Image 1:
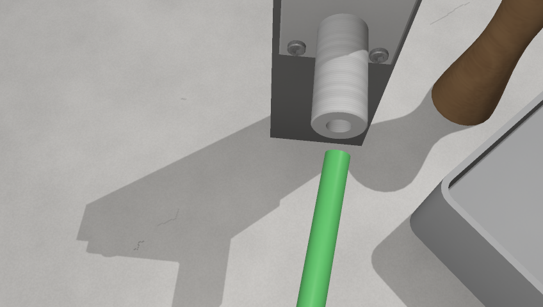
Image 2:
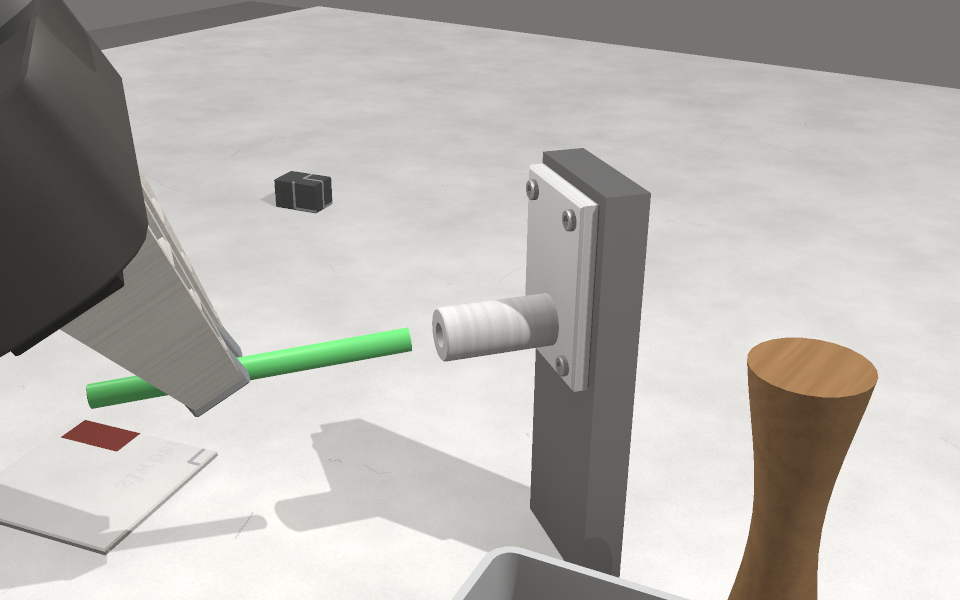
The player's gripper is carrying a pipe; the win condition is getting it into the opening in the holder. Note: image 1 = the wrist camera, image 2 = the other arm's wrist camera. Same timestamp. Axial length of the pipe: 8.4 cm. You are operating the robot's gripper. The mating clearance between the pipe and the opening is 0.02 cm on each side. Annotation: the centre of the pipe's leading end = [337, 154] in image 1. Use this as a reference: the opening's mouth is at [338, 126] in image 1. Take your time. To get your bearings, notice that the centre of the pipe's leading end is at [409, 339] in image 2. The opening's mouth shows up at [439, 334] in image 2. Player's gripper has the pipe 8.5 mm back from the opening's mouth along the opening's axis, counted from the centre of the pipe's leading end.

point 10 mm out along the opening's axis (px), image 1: [337, 160]
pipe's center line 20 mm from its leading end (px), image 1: [324, 230]
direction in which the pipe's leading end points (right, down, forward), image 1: [0.21, -0.92, 0.34]
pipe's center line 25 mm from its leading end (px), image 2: [318, 355]
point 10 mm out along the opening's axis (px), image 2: [404, 340]
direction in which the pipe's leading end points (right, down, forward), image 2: [0.97, -0.17, 0.16]
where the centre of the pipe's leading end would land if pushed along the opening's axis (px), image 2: [439, 334]
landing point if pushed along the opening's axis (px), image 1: [338, 126]
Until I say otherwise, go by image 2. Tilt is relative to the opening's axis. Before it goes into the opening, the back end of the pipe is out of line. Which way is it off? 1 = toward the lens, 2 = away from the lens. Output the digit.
2
